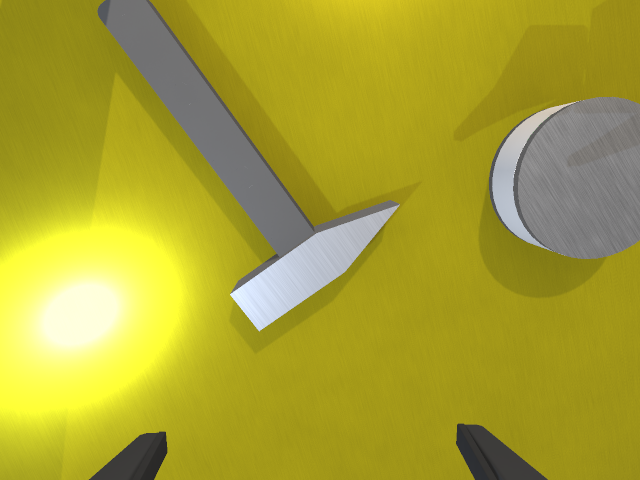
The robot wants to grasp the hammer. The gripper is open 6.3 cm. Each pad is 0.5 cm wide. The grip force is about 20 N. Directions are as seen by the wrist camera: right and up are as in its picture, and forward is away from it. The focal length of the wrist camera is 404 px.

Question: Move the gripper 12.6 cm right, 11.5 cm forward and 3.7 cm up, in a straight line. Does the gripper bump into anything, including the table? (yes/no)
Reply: no

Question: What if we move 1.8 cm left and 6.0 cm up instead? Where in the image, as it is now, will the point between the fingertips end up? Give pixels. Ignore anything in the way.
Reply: (228, 161)

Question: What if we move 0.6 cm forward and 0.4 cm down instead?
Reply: (313, 444)
